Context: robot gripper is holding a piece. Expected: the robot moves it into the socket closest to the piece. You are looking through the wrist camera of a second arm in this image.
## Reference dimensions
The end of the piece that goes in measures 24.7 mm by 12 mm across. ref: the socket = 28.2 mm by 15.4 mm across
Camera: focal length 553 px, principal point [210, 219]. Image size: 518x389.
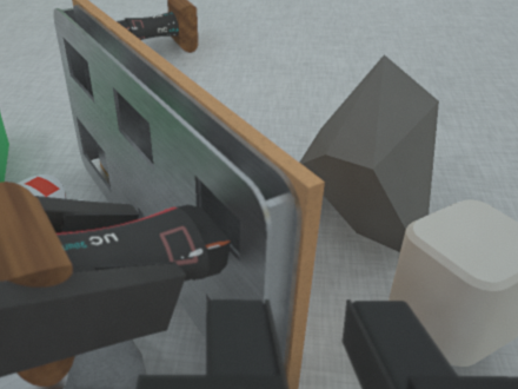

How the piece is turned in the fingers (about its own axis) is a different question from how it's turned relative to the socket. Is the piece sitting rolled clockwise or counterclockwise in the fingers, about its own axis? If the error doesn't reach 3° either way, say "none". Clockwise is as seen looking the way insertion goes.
none
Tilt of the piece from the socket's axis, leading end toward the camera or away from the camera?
away
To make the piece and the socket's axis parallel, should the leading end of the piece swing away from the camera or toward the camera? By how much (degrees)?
5.0° toward
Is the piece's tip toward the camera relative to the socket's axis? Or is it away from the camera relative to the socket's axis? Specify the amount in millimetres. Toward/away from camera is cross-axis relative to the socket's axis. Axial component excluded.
5.8 mm away
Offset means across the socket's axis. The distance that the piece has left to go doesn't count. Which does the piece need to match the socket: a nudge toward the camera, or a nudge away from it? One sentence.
It needs a nudge toward the camera.
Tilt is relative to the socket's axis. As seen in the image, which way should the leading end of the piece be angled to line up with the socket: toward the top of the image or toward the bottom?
top
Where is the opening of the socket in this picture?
[216, 217]
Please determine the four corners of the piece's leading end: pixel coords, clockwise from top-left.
[201, 207], [230, 241], [227, 264], [198, 230]
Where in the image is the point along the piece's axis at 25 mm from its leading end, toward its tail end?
[146, 252]
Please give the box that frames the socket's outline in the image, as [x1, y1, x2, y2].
[195, 177, 238, 258]
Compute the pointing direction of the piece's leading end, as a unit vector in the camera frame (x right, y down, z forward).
[0.87, -0.20, 0.45]
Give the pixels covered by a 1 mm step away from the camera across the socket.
1.1
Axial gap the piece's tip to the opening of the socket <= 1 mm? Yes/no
yes
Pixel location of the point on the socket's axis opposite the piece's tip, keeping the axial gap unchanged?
[214, 218]
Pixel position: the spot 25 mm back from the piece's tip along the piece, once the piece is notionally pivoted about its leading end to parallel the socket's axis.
[147, 260]
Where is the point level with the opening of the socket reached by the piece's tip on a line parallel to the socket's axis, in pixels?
[216, 234]
